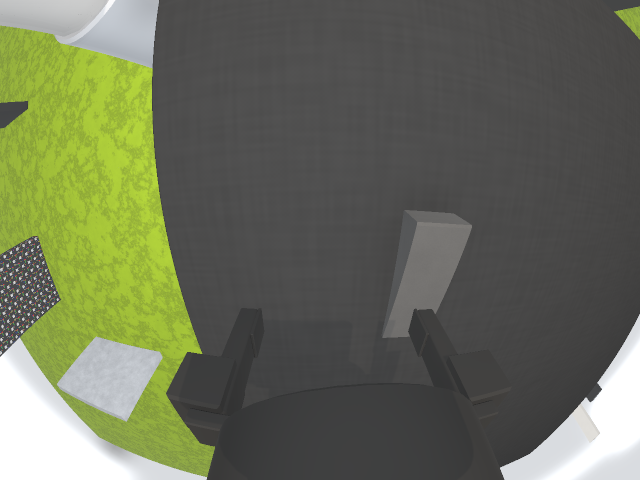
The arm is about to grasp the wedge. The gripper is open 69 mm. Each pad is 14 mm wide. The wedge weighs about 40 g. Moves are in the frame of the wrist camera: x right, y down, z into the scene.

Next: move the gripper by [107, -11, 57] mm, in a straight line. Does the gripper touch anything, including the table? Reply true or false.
true

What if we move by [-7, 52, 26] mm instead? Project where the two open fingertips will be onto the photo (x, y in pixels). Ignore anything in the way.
[266, 385] and [378, 386]

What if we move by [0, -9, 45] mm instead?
[278, 284] and [387, 285]
